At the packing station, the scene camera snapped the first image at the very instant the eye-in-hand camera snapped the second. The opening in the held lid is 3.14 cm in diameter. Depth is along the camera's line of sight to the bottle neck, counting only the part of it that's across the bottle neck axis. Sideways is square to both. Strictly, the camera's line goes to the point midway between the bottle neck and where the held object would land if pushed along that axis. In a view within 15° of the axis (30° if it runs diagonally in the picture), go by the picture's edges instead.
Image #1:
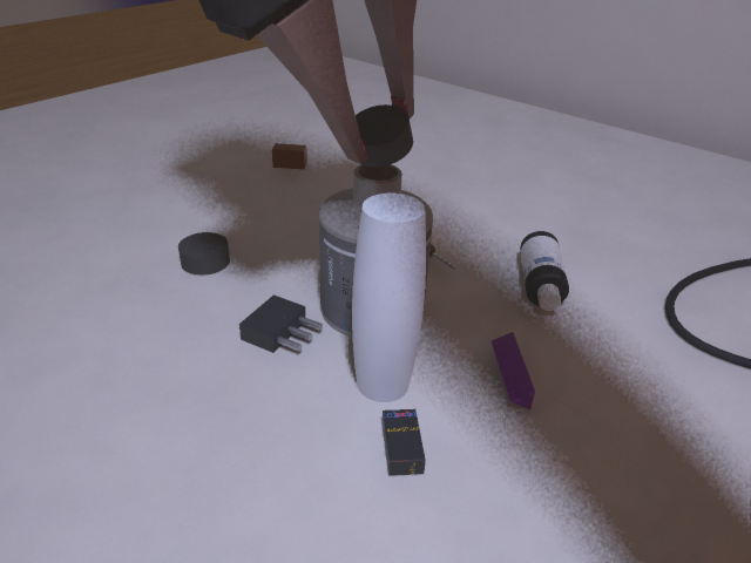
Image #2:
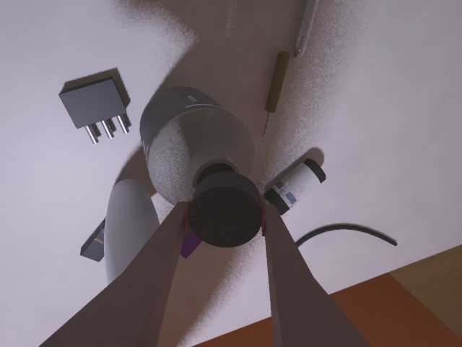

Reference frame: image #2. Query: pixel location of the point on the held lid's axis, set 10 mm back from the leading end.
[225, 212]
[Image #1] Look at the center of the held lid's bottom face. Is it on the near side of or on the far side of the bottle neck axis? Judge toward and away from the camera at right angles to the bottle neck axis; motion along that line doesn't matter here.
Near side
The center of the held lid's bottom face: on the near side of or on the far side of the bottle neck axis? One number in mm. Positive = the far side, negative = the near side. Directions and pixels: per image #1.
-2
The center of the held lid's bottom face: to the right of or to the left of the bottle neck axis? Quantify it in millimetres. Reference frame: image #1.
2 mm right
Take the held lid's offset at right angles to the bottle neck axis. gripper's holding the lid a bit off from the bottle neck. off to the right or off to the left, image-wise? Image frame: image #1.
to the right
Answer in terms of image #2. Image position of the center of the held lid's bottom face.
[227, 201]
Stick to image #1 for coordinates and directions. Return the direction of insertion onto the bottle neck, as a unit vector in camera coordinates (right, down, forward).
[-0.04, 0.82, 0.57]
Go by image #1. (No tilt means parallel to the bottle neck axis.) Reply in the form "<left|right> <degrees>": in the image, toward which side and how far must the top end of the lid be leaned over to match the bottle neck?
right 14
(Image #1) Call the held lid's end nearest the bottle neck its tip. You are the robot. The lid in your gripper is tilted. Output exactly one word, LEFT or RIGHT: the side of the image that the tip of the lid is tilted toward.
RIGHT
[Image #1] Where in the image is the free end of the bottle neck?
[377, 171]
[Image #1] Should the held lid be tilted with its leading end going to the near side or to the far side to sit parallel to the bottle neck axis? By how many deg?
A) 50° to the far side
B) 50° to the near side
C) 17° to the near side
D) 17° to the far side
C
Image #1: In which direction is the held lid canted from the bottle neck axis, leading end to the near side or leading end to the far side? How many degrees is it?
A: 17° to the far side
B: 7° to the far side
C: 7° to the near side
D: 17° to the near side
A
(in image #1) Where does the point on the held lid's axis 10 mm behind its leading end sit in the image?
[379, 132]
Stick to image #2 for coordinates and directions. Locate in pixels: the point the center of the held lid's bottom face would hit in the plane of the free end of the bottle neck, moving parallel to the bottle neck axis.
[217, 186]
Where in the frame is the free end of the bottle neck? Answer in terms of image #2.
[217, 182]
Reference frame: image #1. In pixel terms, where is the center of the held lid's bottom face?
[382, 146]
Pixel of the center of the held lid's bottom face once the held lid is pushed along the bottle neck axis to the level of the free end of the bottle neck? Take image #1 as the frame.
[381, 173]
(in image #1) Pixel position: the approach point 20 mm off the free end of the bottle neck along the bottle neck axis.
[379, 140]
